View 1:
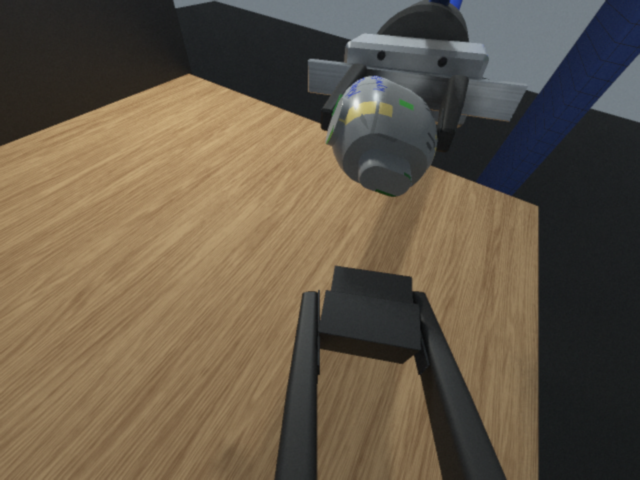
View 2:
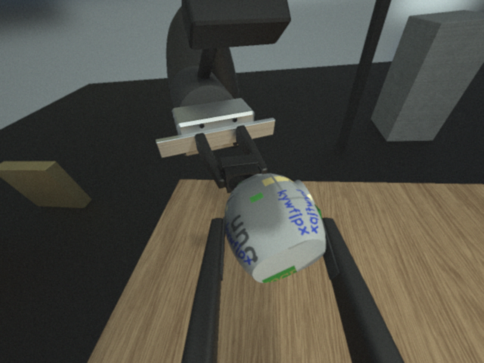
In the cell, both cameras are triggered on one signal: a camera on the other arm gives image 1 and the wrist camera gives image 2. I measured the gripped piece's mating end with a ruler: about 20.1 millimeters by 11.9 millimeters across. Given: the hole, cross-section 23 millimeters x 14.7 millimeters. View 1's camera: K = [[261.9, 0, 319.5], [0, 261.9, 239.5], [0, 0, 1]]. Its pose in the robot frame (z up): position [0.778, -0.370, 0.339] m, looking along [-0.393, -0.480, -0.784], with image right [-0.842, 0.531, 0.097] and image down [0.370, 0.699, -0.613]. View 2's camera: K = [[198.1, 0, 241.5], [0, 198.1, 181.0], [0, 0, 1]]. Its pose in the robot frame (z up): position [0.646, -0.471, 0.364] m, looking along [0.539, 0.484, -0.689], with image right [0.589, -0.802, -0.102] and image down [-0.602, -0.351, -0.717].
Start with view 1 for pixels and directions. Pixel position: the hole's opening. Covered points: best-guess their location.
(369, 282)
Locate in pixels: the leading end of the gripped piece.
(385, 182)
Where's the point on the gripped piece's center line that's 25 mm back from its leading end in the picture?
(382, 141)
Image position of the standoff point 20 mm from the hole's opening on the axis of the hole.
(372, 239)
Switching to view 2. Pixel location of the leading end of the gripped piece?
(251, 184)
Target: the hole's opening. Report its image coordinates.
(243, 182)
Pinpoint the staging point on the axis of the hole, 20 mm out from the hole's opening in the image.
(248, 199)
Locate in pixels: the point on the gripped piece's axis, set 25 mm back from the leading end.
(266, 214)
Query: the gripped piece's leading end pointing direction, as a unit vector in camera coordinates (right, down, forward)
[-0.27, -0.60, 0.75]
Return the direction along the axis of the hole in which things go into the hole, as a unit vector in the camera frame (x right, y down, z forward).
[-0.19, -0.61, 0.77]
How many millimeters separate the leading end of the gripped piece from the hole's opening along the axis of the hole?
29.9 mm
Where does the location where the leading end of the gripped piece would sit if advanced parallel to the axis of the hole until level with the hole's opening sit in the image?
(241, 158)
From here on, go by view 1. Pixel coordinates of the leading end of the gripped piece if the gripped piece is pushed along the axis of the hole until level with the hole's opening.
(381, 250)
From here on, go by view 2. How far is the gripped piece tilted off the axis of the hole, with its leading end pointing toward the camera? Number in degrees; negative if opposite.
1.4
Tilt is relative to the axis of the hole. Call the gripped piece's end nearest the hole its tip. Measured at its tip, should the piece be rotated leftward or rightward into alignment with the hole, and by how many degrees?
Rightward, 4.1°
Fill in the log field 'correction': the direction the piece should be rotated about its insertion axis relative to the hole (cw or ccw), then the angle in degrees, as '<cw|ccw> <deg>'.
cw 20.9
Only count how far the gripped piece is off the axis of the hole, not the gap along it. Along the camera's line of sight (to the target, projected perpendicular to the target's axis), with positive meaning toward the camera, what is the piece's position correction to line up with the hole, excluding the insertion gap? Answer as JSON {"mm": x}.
{"mm": -21.9}
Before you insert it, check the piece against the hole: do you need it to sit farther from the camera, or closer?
Farther
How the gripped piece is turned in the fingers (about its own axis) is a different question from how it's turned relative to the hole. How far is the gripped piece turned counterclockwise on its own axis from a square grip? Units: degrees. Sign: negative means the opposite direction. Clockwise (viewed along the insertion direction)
21.8
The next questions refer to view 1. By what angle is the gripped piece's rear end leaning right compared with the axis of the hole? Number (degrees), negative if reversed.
-4.4
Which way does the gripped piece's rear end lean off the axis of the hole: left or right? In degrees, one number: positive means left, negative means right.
4.4
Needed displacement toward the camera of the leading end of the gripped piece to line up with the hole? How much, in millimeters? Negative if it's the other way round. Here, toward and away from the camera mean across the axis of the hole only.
-22.2
